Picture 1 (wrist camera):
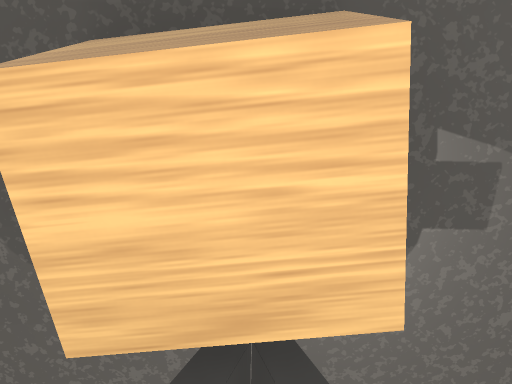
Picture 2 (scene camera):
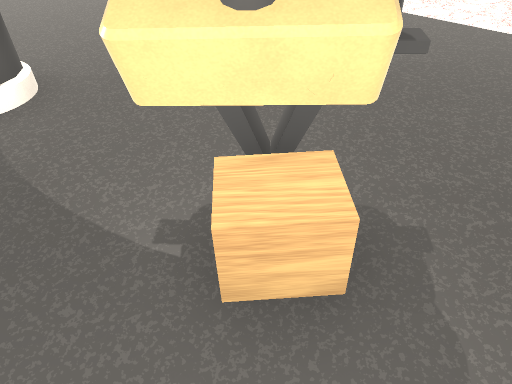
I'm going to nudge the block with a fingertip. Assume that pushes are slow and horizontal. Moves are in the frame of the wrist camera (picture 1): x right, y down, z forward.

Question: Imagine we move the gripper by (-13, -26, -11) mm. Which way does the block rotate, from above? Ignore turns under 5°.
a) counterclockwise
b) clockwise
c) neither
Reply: b

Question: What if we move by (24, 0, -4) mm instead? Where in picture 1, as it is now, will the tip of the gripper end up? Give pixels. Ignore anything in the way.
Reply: (353, 334)
